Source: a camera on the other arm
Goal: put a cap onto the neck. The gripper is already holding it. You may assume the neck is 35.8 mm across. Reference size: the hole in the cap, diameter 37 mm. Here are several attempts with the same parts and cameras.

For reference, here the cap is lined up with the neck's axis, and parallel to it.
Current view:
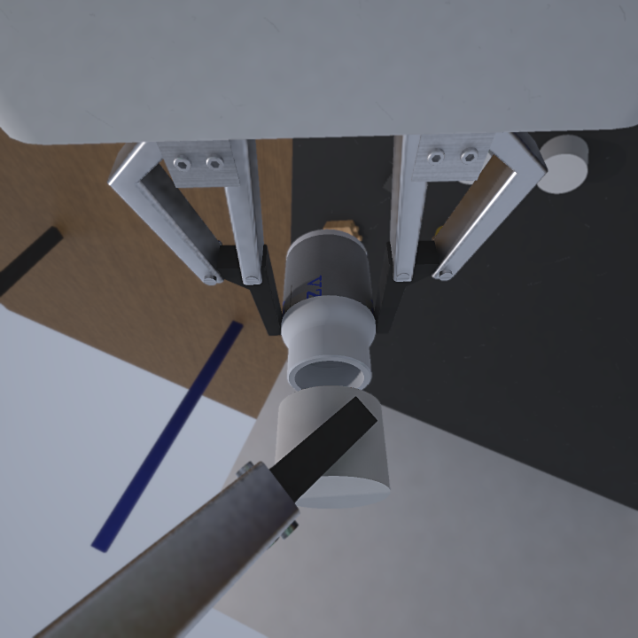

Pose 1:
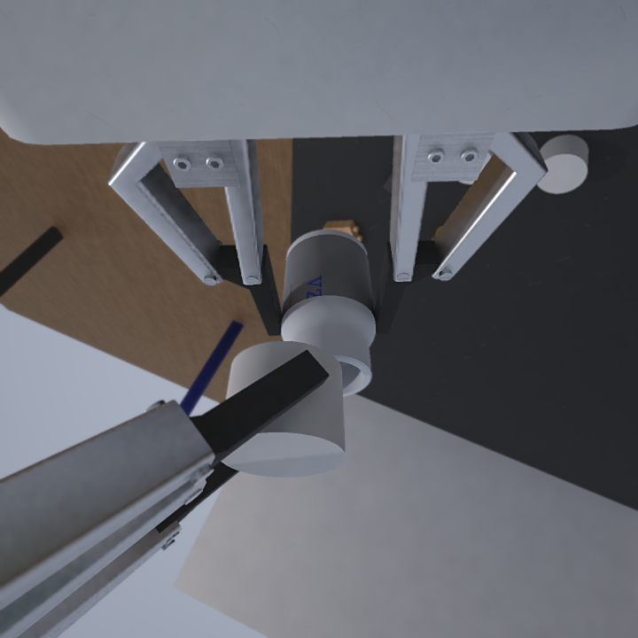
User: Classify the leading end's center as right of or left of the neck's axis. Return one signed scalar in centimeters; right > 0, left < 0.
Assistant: -1.68

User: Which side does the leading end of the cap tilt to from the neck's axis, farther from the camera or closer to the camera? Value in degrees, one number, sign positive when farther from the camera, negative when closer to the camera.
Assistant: 0

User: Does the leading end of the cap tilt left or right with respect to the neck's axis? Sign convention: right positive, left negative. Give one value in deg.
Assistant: 0

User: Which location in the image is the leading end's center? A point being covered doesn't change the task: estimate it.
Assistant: (286, 372)

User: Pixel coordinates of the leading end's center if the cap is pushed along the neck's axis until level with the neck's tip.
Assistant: (288, 354)

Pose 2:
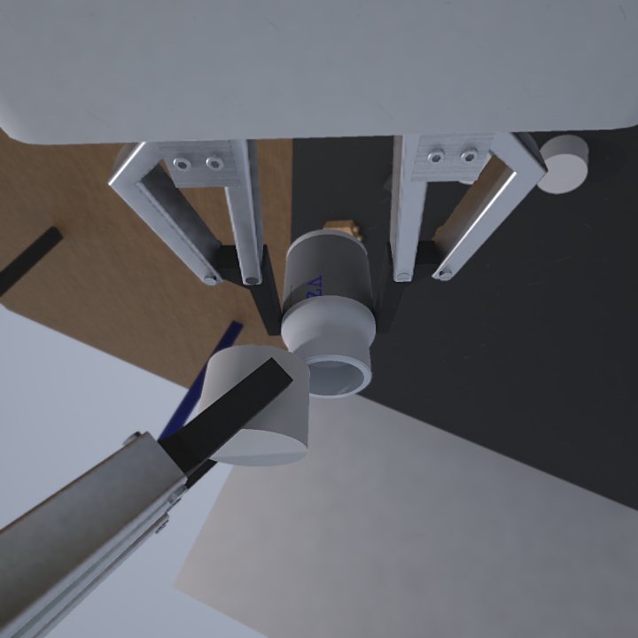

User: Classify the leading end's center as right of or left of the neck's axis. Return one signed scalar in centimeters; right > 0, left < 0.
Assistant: -2.88

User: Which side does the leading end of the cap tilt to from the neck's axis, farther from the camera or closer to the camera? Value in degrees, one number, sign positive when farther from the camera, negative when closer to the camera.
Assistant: -2

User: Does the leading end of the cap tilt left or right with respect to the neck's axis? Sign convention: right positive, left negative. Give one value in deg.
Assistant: 1

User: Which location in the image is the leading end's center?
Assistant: (259, 371)

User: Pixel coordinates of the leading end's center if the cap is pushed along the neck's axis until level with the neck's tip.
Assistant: (259, 369)

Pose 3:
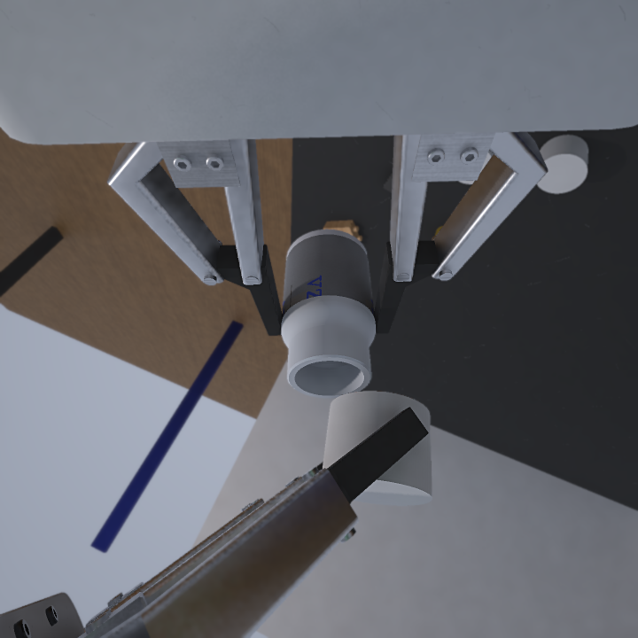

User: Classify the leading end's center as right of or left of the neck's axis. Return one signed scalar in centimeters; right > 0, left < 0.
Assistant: 1.98

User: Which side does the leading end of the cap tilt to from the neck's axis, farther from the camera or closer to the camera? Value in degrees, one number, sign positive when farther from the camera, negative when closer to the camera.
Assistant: -3

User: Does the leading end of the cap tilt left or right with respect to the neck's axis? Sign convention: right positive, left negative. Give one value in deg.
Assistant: 8

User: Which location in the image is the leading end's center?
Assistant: (378, 411)

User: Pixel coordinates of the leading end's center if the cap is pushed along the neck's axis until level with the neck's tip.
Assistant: (376, 386)

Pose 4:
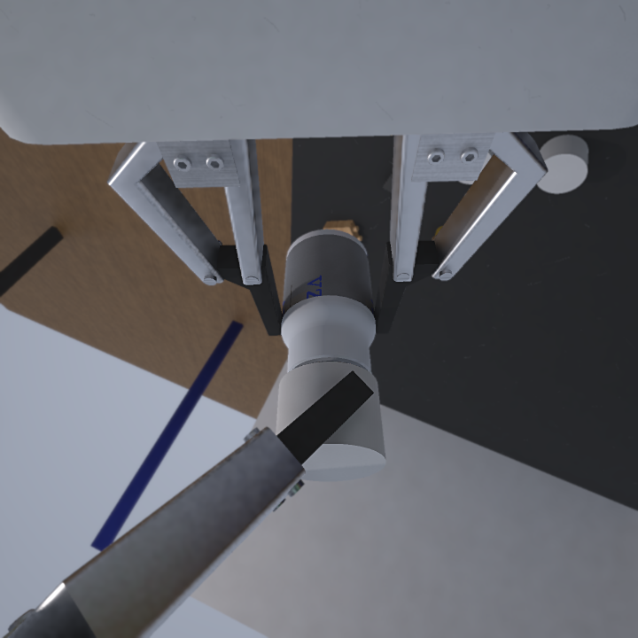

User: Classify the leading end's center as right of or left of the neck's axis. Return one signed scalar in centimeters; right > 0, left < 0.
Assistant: -0.05

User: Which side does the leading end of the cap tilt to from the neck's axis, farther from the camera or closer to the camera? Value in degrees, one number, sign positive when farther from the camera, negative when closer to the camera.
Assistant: 0

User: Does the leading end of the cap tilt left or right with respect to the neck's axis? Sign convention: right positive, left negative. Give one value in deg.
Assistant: 0

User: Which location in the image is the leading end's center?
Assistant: (328, 387)

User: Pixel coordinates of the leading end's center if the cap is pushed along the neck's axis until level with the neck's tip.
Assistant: (328, 379)

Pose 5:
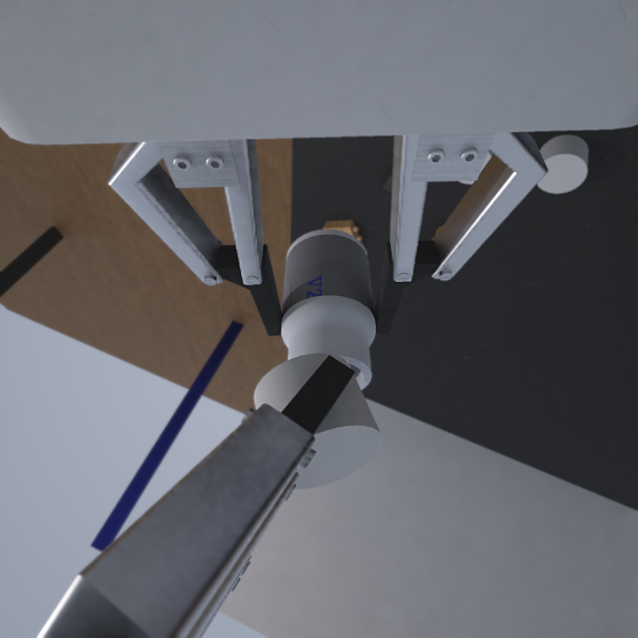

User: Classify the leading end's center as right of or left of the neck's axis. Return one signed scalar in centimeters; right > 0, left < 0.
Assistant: -1.03

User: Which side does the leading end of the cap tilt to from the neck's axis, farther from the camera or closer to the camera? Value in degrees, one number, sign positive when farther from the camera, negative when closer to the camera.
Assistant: 7

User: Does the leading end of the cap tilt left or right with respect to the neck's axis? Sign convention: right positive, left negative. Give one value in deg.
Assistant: -17

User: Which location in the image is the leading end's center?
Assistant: (304, 387)

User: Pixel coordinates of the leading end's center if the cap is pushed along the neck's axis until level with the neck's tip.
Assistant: (304, 373)

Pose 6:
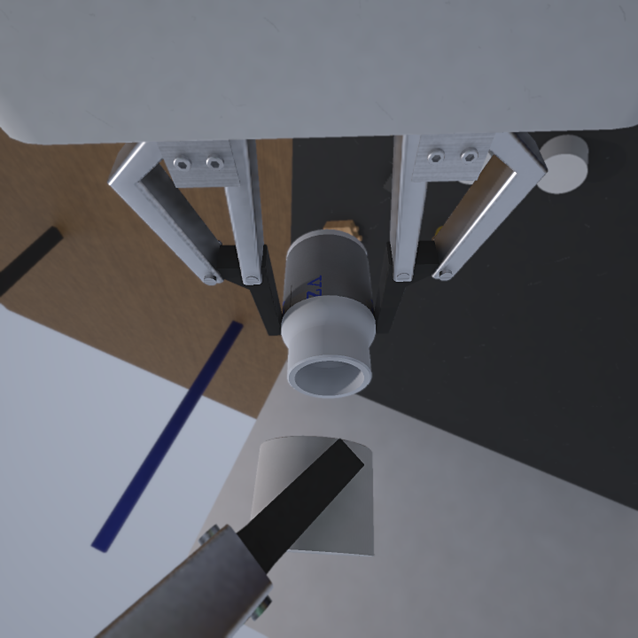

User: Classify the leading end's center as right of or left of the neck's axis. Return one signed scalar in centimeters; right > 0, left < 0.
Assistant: -0.53

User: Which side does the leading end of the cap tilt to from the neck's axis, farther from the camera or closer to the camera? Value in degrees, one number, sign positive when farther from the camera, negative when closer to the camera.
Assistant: -7

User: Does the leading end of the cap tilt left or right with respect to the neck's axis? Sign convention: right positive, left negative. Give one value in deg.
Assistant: 3

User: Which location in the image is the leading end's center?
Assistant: (316, 451)

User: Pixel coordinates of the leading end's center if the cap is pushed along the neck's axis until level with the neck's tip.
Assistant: (316, 375)

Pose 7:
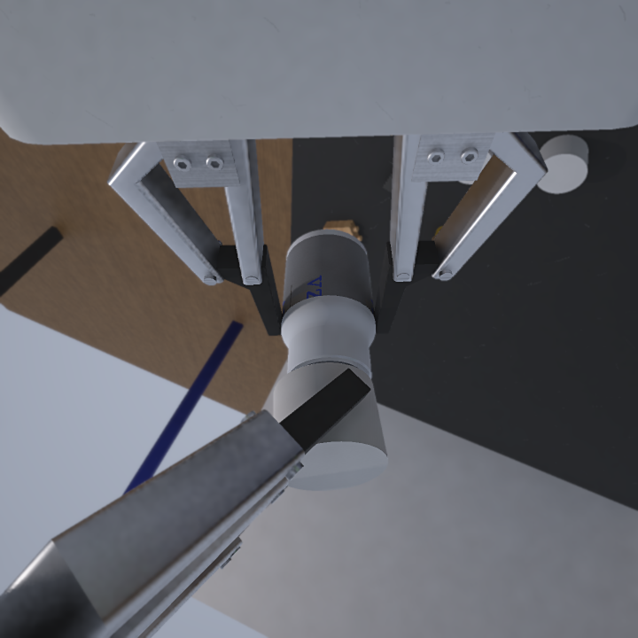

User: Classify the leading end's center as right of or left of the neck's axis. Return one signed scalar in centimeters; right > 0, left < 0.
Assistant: -0.25

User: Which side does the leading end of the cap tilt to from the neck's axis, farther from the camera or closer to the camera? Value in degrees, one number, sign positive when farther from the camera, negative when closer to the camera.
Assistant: 5

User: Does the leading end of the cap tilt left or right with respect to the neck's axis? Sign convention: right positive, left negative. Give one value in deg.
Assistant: -4

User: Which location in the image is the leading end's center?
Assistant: (323, 392)

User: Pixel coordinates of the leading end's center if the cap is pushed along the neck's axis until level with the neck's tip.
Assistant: (323, 378)
